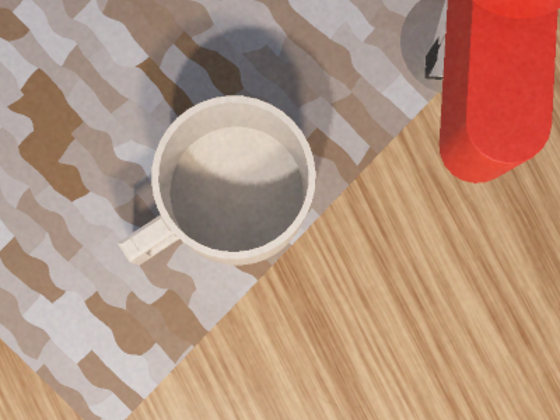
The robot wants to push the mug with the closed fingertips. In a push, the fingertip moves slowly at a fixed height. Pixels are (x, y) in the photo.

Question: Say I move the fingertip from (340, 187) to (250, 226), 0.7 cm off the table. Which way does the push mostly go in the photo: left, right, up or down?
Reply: left

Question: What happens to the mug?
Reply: It slides, and turns clockwise by about 15° (seen from above).
